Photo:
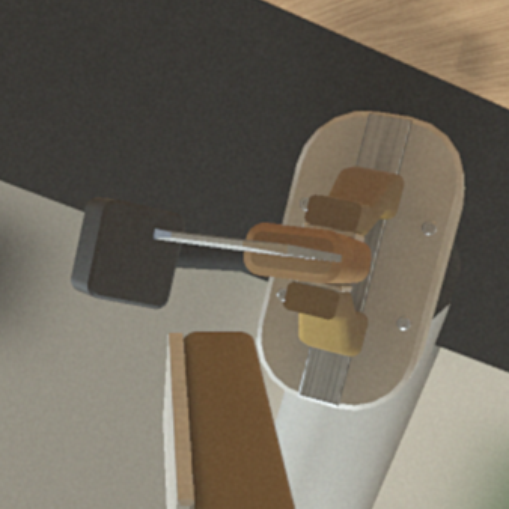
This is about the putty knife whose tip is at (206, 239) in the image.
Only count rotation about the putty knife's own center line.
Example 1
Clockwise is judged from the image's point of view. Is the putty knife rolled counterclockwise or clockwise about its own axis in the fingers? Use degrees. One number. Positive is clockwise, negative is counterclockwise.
-5.5
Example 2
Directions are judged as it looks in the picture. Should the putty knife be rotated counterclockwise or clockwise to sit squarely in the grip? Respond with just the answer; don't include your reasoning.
clockwise
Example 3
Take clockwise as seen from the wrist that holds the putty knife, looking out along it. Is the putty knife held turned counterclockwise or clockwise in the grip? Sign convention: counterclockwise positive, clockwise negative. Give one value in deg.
-5.5
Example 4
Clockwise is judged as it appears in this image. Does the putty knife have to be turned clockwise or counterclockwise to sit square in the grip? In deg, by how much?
5.5° clockwise
